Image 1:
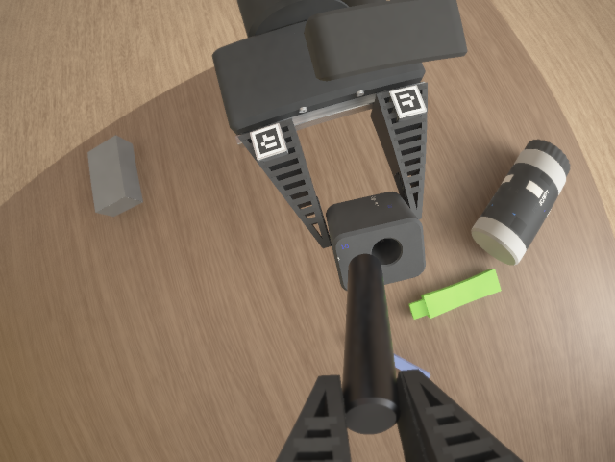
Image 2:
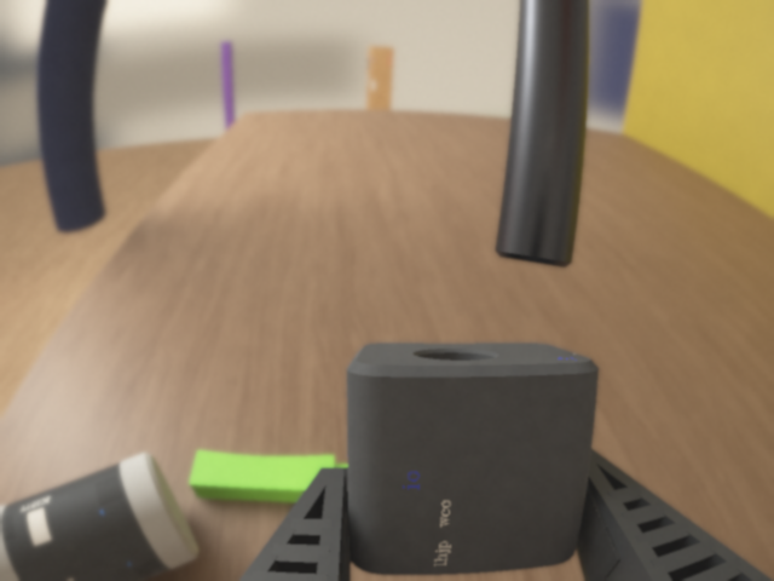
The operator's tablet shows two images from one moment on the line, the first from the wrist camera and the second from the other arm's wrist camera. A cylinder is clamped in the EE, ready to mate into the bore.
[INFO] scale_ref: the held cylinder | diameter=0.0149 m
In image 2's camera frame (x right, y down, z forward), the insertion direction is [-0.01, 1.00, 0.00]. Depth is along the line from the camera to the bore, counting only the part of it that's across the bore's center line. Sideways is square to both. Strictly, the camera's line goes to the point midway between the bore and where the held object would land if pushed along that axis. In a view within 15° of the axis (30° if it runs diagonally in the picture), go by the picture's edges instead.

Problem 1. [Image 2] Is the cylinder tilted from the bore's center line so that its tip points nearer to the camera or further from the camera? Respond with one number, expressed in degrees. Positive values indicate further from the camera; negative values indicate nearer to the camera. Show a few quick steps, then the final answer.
If it were straight, the cylinder would be seen about 94° from end-on
It's seen about 90° from end-on
Its rear end leans 94 - 90 = 4° nearer to the camera, so its tip points further from the camera
Answer: 4
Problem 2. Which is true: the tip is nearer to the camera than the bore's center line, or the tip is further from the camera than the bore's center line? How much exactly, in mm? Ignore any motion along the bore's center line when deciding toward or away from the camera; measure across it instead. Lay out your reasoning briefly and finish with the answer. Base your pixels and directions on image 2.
Image 2: tip at x=532, y=262, bore at x=455, y=353
Image 1: tip at x=364, y=267, bore at x=386, y=252
Let g be the gap along the axis, d the offset away from image 2's camera, and s the offset to the right in image 2
s ≈ 14.5 mm
In image 2 it looks 17.0 mm out along the axis: 0.99 g + 0.14 d - 0.01 s = 17.0
In image 1 it looks 2.1 mm out along the axis: 0.54 g + 0.75 d - 0.38 s = 2.1
Solving: g = 17.7 mm, d = -2.6 mm
Answer: 2.6 mm nearer
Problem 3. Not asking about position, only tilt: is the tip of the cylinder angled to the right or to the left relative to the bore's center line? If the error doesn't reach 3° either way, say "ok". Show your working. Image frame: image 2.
Tip at x=532, y=262
50 mm back along its center line: x=554, y=21
If it were straight, that would be at x=516, y=29
The difference has a component of 35.9 px to the right
At about 4.71 px/mm, that's 35.9 / 4.71 = 7.6 mm
Its rear end leans asin(7.6 / 50) = 9° that way, so its tip points to the left
Answer: Left
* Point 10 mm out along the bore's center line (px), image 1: x=391, y=262
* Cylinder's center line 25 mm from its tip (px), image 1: x=366, y=297
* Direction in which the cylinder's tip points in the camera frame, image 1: [0.12, -0.35, 0.93]
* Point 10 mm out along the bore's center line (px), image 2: x=456, y=302
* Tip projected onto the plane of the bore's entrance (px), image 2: x=530, y=357
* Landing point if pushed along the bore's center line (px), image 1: x=358, y=248
